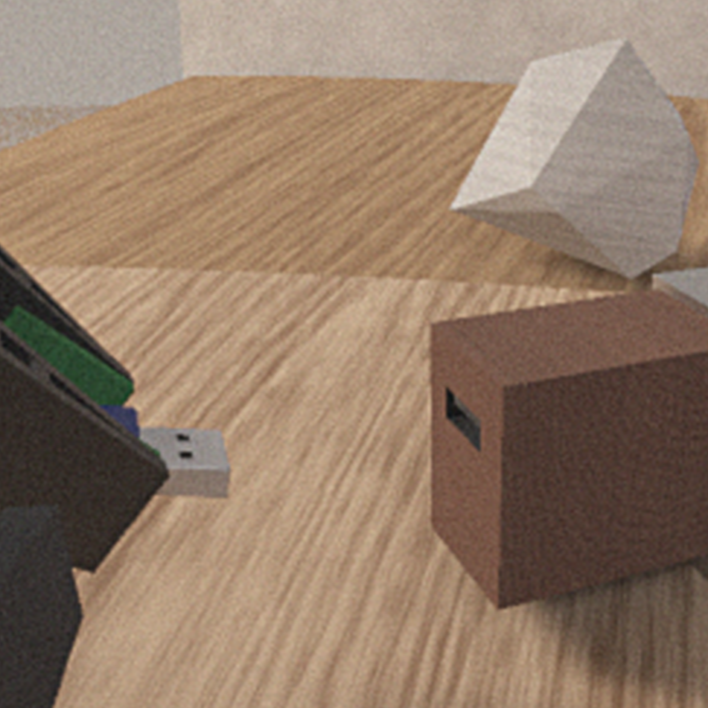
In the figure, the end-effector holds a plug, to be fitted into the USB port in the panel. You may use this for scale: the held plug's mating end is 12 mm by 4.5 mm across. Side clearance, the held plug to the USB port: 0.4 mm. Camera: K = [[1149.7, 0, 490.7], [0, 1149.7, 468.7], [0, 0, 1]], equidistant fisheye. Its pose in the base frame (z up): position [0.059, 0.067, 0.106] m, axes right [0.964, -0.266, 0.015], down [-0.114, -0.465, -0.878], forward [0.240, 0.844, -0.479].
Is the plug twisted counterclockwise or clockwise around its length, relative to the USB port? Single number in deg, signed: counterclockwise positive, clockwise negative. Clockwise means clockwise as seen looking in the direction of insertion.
0

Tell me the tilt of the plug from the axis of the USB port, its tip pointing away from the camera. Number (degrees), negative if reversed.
-1

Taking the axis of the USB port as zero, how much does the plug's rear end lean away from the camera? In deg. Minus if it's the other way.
1

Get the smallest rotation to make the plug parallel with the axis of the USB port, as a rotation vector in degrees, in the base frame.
[2, -11, 7]

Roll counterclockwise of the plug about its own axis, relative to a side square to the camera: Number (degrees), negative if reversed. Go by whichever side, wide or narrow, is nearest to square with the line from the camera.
-27

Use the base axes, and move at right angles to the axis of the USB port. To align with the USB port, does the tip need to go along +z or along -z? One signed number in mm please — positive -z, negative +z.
0.1

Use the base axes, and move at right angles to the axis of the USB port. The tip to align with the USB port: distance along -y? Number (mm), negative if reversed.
0.2

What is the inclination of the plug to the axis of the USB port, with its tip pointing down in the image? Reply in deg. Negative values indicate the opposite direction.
14

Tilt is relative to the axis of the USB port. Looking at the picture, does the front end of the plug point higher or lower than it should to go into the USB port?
lower

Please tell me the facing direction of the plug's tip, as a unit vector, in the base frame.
[0.98, 0.04, -0.20]

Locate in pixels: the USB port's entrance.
(462, 418)

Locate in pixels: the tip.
(224, 463)

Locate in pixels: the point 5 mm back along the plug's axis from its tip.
(188, 461)

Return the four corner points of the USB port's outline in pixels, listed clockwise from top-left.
(445, 385), (481, 420), (480, 453), (445, 416)

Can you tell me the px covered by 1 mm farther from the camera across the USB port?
2.5

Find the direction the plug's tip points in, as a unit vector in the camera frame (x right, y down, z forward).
[0.93, 0.04, 0.37]

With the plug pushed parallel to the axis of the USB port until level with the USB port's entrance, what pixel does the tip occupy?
(461, 417)
